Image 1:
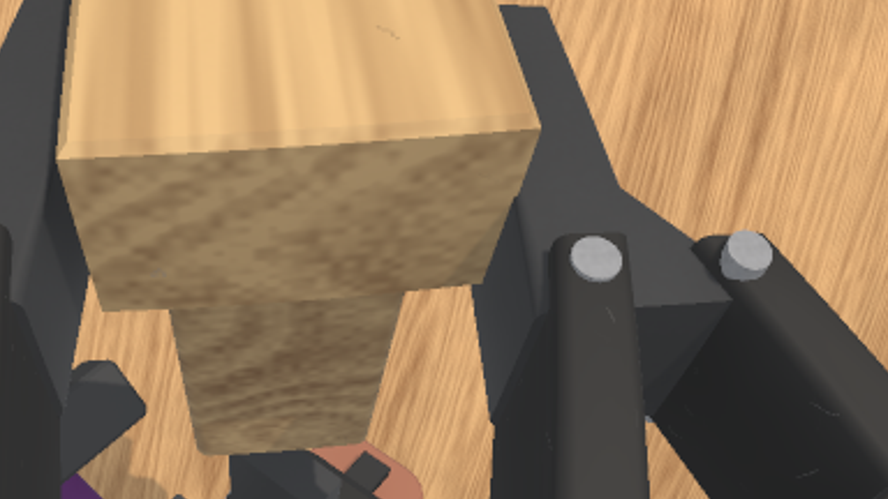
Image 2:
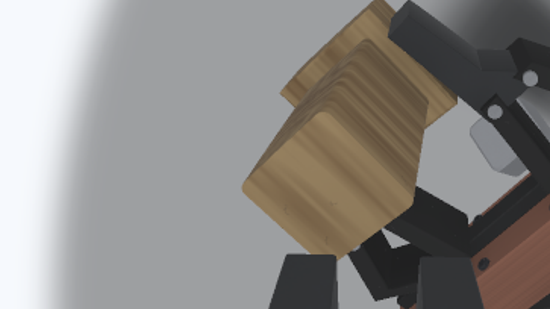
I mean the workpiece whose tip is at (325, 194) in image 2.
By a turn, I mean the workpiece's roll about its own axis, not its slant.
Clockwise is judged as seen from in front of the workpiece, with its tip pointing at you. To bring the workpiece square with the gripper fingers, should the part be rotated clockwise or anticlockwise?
anticlockwise
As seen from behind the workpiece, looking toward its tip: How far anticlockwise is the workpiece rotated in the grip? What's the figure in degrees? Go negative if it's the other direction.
6
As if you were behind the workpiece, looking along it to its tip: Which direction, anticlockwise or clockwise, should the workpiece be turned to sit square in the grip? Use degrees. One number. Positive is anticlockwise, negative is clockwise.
-6
